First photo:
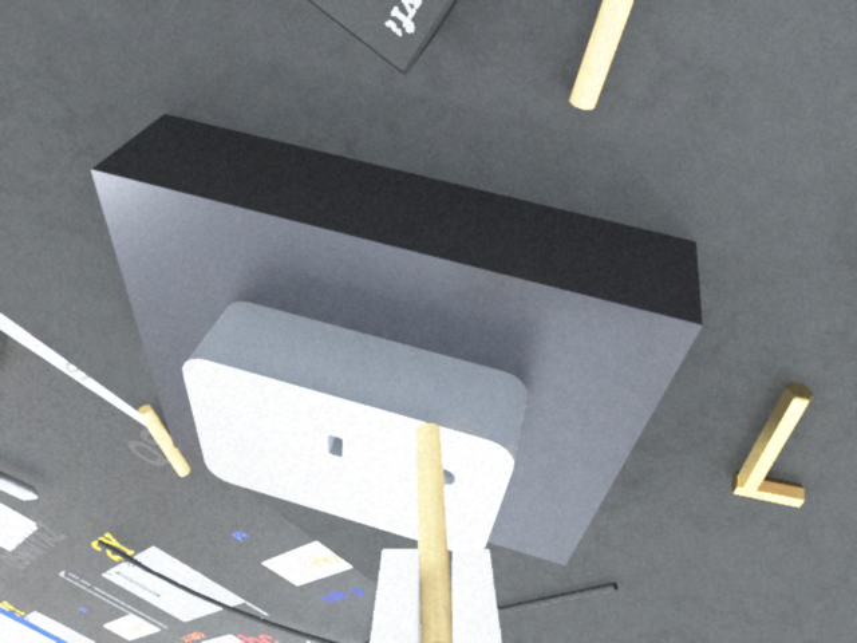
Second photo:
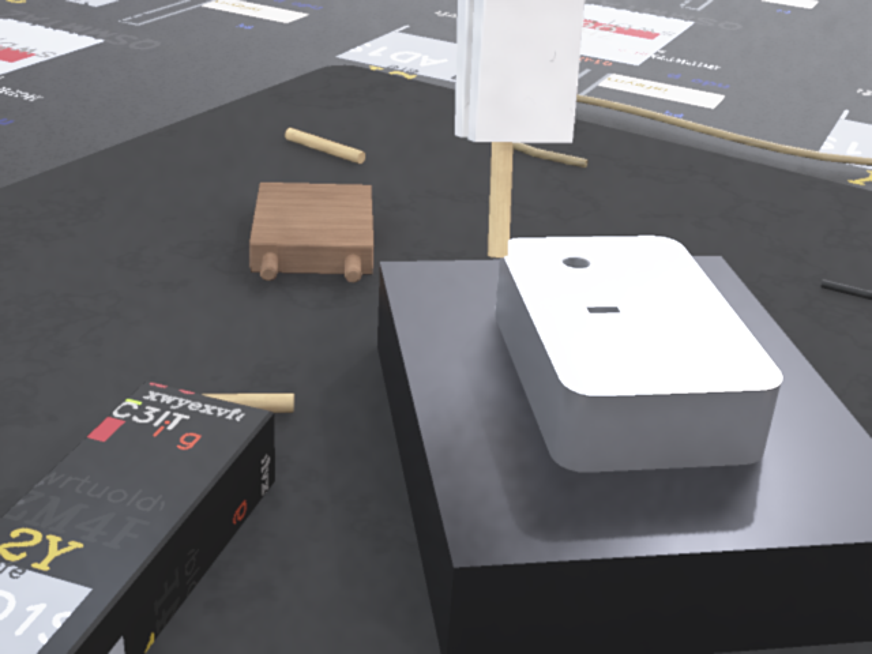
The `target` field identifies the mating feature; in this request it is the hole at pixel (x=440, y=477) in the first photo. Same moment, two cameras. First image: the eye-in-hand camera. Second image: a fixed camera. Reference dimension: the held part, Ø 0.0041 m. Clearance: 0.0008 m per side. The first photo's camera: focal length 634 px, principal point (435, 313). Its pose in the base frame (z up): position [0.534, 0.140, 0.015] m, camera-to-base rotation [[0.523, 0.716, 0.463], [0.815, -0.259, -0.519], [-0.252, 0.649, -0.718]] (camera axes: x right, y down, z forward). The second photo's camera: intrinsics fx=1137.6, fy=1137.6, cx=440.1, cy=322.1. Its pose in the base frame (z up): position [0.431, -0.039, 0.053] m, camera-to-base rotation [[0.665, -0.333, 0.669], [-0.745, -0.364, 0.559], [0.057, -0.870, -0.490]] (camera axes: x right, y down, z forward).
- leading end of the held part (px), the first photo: (427, 430)
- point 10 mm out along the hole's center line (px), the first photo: (425, 526)
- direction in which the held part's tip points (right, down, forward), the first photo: [-0.05, -0.71, 0.70]
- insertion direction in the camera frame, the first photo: [0.25, -0.65, 0.72]
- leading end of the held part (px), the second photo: (498, 255)
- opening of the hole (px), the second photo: (576, 262)
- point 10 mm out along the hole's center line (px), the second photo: (582, 217)
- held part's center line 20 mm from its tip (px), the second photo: (502, 153)
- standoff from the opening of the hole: 3.4 mm
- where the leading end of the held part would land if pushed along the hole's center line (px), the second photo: (496, 271)
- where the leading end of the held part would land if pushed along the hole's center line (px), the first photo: (433, 414)
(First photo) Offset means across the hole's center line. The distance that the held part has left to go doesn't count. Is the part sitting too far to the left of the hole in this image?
Yes
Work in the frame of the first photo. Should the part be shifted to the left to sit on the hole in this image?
No
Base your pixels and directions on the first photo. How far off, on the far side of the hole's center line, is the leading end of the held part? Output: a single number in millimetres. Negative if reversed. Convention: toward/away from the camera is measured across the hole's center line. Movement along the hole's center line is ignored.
-16.9
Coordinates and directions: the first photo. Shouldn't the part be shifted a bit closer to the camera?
No
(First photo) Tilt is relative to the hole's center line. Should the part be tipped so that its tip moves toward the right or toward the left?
Its tip should move toward the right.
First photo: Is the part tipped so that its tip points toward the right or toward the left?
Its tip points toward the left.
